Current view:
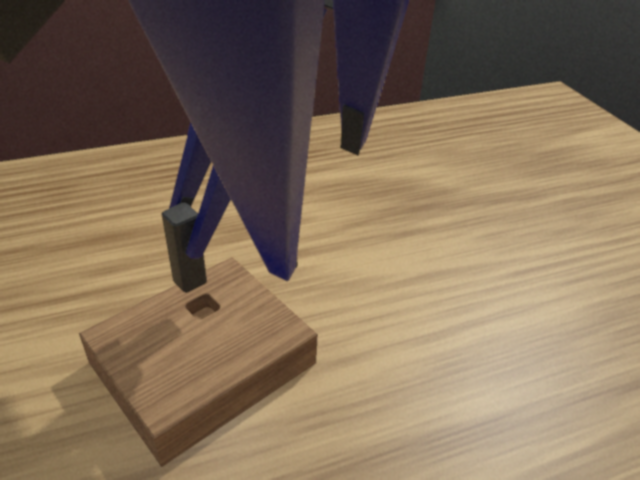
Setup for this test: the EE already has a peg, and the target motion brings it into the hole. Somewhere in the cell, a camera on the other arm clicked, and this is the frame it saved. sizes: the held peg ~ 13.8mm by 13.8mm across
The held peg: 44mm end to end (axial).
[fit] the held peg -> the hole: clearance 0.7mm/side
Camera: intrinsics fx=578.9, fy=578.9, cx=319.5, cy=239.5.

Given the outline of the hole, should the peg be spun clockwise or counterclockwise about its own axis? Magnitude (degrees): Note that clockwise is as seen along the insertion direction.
0 degrees
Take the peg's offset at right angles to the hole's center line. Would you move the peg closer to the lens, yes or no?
No
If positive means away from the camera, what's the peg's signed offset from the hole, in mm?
-2.4 mm
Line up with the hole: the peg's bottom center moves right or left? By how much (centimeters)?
right, 0.45 cm
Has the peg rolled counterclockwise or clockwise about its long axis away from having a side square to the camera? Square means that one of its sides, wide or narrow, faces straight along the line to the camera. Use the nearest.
counterclockwise
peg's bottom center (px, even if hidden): (190, 281)
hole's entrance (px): (202, 306)
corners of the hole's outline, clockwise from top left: (182, 304), (206, 292), (222, 307), (197, 321)
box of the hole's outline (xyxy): [182, 292, 222, 321]
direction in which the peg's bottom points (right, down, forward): [-0.04, 0.77, 0.64]
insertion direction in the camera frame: [-0.04, 0.77, 0.64]
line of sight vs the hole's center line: 44 degrees
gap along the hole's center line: 2.11 cm
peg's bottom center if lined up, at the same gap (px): (198, 277)
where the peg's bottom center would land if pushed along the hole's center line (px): (194, 310)
